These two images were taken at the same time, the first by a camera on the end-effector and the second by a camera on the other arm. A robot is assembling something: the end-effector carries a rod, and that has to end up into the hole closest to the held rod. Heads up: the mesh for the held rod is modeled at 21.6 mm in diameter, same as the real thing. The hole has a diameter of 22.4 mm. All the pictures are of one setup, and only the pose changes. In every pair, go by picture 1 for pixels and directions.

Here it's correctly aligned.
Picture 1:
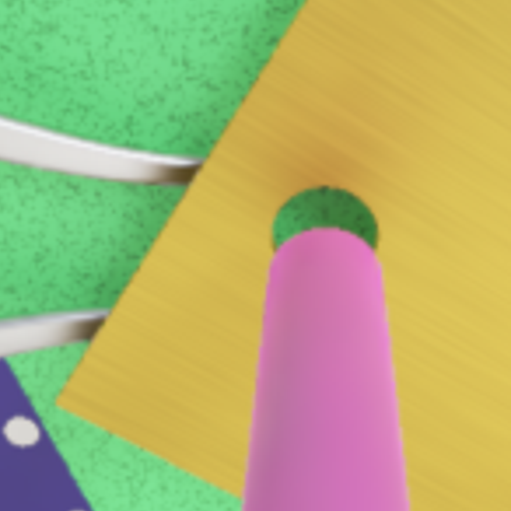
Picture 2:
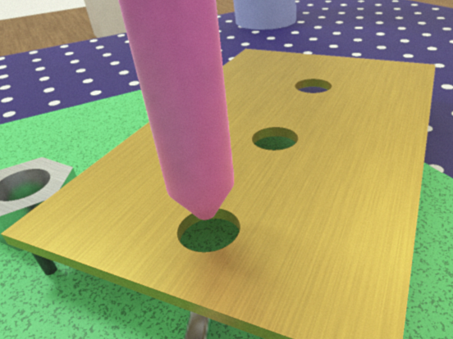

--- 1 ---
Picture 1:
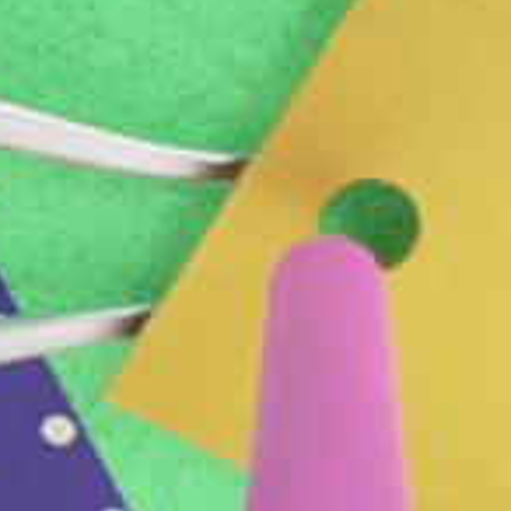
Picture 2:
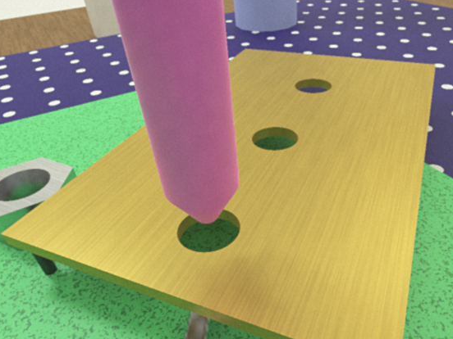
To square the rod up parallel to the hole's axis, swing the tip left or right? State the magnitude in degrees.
Left, 2°
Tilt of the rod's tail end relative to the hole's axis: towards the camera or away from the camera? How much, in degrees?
0°
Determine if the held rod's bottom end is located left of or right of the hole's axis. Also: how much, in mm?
Left, 9.6 mm
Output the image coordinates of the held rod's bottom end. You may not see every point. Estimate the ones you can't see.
(326, 259)
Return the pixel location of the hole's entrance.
(368, 228)
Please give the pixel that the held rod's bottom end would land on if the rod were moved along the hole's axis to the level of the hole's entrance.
(323, 232)
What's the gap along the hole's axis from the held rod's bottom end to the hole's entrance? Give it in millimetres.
14.4 mm

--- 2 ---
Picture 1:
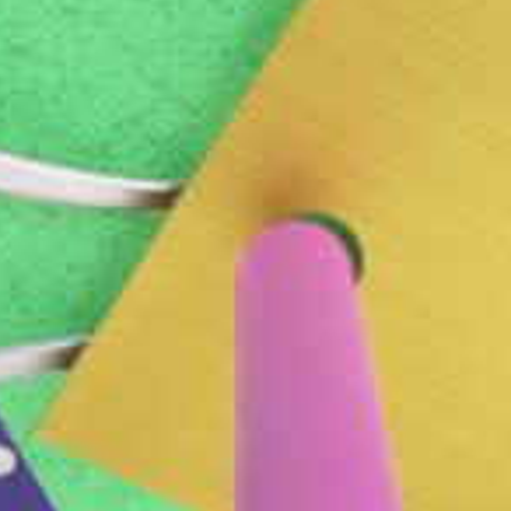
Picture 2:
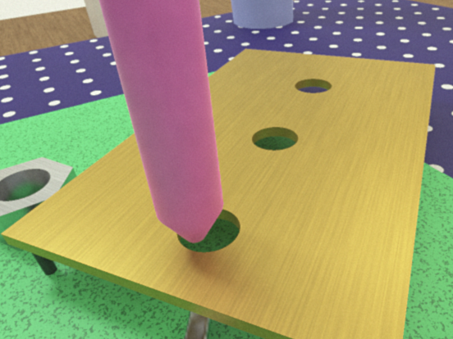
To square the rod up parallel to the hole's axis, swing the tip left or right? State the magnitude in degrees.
Right, 2°
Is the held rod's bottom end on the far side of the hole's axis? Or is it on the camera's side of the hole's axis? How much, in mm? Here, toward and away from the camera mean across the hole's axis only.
Camera's side, 4.7 mm
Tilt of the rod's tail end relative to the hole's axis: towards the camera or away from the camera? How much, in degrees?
Away, 1°
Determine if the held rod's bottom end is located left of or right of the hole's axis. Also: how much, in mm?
Left, 3.6 mm
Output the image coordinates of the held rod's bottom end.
(290, 244)
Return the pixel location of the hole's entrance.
(309, 262)
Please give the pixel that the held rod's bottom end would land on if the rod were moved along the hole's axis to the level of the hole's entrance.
(290, 242)
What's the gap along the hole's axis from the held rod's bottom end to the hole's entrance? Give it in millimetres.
1.0 mm
